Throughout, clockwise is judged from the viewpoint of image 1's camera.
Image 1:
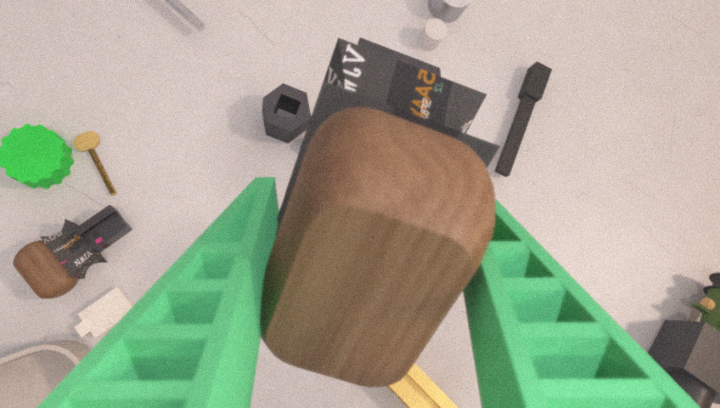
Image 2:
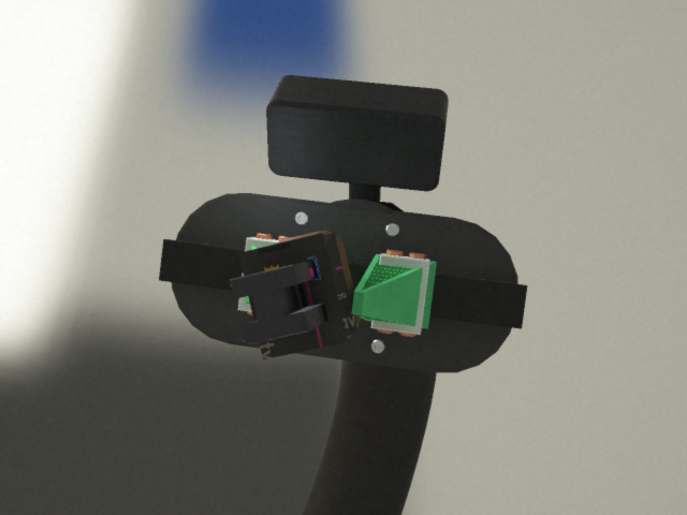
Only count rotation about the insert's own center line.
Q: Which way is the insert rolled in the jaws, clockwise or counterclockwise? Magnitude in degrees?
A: 20.3 deg clockwise
